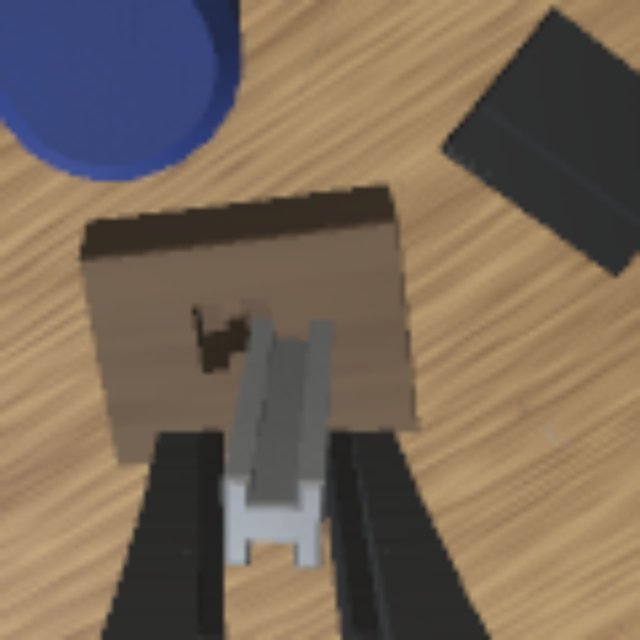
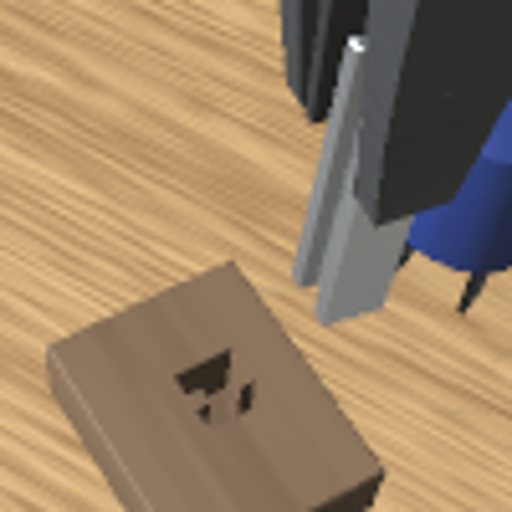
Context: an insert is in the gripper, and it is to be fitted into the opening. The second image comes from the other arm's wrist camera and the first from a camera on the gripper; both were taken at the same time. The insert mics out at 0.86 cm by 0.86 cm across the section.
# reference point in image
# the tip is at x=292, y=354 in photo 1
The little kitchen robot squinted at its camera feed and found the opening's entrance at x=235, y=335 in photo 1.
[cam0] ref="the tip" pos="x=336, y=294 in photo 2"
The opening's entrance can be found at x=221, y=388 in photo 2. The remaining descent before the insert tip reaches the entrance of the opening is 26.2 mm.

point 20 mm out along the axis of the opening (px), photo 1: x=237, y=413
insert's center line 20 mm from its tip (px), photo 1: x=283, y=433
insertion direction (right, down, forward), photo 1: [0.00, -0.24, 0.97]
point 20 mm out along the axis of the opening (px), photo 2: x=232, y=311
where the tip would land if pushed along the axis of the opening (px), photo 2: x=309, y=397
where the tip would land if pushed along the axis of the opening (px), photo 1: x=282, y=257
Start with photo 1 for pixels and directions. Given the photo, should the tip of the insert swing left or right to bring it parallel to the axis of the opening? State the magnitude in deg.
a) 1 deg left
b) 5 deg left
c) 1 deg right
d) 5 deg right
b
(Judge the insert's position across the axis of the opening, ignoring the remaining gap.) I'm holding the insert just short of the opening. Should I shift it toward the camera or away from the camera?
I should shift it away from the camera.
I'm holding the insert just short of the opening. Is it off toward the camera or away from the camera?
It's off toward the camera.
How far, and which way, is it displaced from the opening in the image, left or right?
6.5 mm right
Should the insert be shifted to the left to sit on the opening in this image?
Yes
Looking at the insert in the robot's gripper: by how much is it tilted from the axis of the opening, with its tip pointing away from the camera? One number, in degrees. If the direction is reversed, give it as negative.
6
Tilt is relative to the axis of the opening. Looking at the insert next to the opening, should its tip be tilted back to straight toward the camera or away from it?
Its tip should be tilted back toward the camera.
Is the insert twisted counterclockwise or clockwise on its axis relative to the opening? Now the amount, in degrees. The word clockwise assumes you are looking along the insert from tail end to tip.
8 deg clockwise
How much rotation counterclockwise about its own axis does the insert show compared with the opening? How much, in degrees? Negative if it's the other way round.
-8
